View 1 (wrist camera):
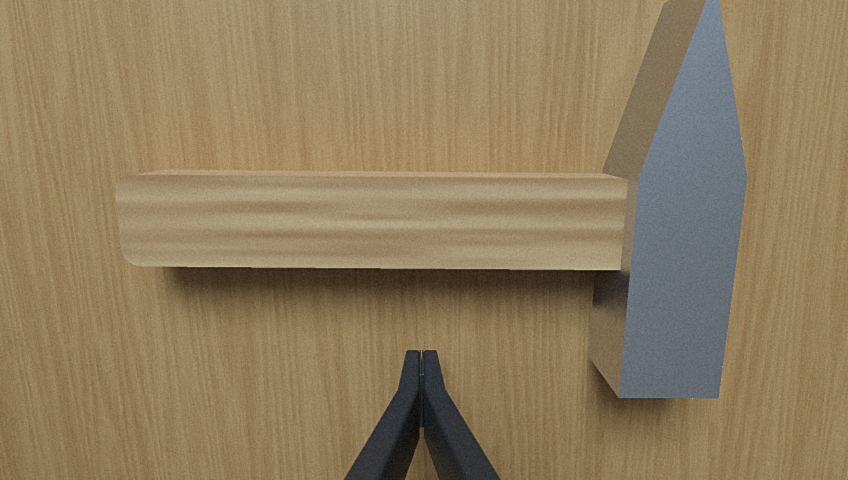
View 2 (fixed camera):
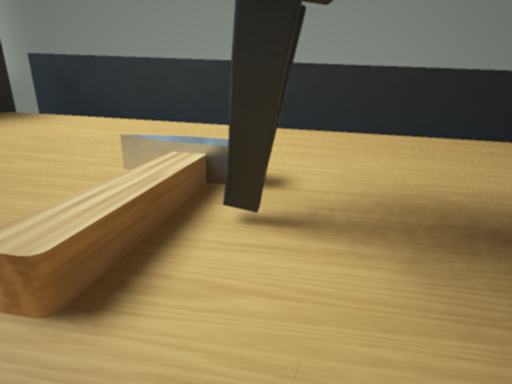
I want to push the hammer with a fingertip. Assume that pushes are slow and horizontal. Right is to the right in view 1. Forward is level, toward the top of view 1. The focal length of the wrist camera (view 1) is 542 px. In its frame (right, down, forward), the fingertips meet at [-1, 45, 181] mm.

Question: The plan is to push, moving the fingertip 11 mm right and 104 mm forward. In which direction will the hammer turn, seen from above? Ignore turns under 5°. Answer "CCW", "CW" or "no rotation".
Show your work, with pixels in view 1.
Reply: The push goes from [421, 375] to [457, 47].
In view 1, it goes mostly up.
The center of mass is at [640, 233]. Projected to the push's height, it's at [632, 229].
The push's line passes left of the center of mass.
Pushing up, left of the center of mass, turns it clockwise.
Answer: CW
